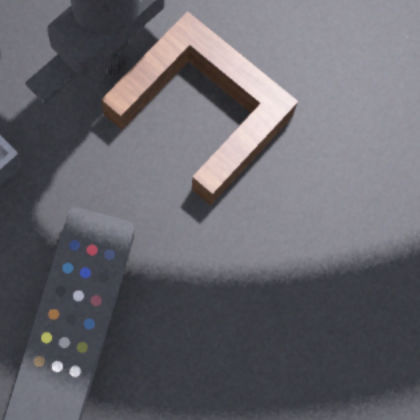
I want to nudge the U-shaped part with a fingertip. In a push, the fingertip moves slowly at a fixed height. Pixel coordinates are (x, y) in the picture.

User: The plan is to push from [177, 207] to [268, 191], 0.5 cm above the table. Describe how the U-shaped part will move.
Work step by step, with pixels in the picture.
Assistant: In the picture, it goes mostly right.
The center of mass is at [208, 98]. Projected to the push's height, it's at [207, 103].
The push's line passes below the center of mass.
Pushing right, below the center of mass, turns it counterclockwise.
Answer: It slides, and turns counterclockwise by about 25° (seen from above).
